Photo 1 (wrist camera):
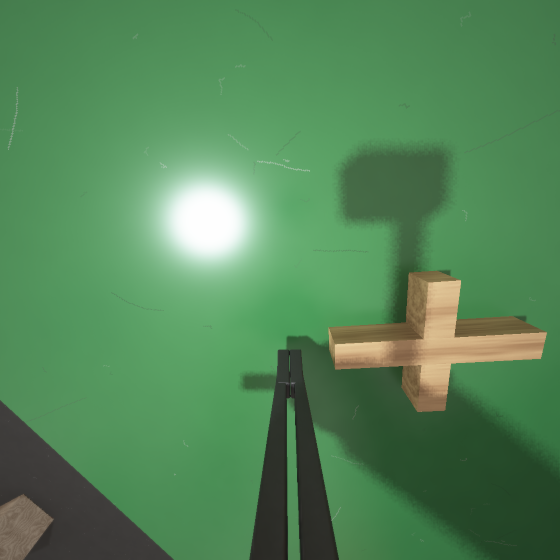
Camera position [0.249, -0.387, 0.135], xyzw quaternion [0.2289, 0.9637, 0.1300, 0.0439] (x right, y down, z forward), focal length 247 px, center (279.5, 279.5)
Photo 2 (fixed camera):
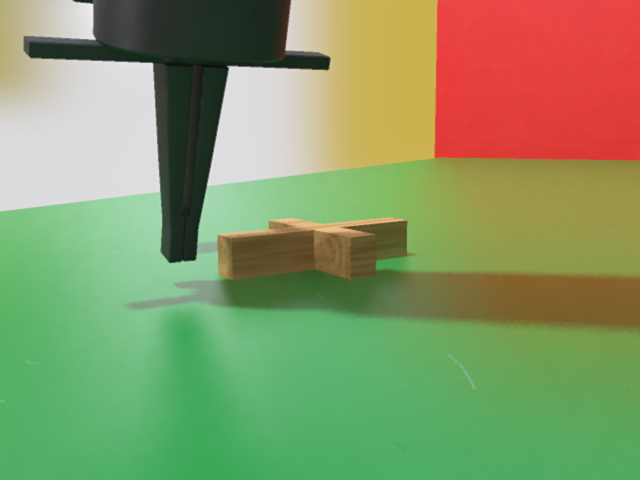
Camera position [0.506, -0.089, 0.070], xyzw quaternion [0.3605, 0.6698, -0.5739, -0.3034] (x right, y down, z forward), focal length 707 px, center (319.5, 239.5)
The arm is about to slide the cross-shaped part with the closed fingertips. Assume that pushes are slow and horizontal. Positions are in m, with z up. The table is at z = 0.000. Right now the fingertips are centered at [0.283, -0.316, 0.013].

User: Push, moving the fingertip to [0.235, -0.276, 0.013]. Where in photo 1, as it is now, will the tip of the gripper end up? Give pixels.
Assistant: [394, 378]

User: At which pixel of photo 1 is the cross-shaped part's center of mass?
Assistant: [427, 341]

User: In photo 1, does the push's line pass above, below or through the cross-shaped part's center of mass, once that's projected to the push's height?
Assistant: Below it

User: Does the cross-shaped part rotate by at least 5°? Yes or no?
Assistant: Yes

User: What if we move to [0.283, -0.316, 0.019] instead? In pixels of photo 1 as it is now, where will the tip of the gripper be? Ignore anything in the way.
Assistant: [288, 362]

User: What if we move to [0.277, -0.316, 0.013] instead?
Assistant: [299, 352]

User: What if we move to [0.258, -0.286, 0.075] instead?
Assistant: [395, 502]
